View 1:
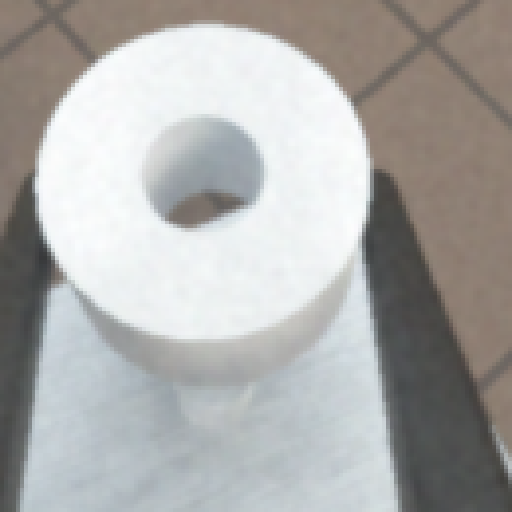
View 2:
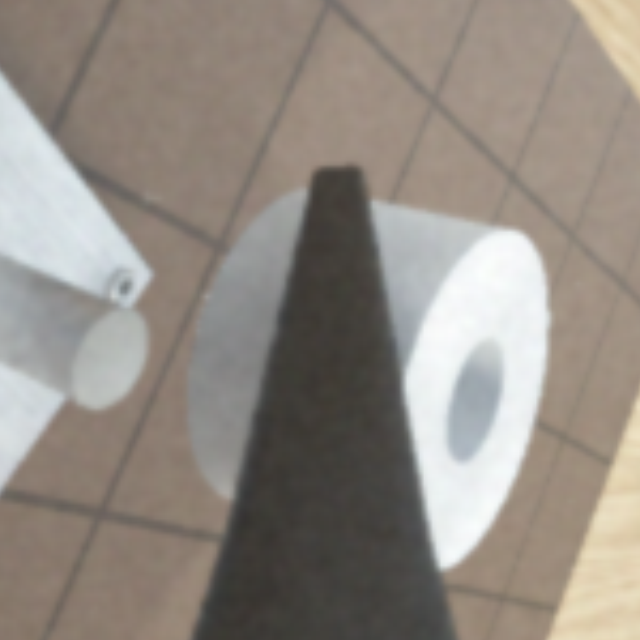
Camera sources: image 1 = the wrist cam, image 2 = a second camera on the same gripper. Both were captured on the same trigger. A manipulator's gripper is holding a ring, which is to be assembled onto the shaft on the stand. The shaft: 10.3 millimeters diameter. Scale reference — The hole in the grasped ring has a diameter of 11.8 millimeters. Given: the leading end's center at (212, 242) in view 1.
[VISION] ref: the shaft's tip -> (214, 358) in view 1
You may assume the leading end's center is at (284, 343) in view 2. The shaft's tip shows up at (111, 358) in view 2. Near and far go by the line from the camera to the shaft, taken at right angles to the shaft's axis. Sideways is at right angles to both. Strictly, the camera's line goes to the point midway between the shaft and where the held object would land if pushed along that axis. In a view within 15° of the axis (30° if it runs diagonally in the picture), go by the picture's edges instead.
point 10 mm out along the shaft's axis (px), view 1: (214, 344)
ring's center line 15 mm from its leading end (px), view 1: (205, 194)
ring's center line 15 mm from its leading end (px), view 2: (418, 382)
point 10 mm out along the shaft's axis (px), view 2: (187, 393)
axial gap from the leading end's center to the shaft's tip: 13.6 mm
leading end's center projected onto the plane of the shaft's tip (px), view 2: (181, 300)
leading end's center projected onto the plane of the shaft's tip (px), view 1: (211, 268)
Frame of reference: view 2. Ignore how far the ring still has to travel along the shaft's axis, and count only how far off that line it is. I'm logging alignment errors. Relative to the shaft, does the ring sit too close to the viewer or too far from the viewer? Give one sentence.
It sits too far from the viewer.
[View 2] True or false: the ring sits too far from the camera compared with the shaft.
True
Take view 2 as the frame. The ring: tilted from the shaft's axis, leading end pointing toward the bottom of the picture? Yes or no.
yes
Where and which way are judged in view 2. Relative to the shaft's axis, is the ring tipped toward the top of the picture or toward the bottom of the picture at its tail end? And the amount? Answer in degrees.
5.1° up
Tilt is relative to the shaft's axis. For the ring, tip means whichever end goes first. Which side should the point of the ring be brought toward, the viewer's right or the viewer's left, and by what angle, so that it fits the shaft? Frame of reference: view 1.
The viewer's left, 2.6°
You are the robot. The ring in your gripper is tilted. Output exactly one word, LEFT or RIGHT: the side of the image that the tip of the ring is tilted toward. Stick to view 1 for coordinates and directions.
RIGHT
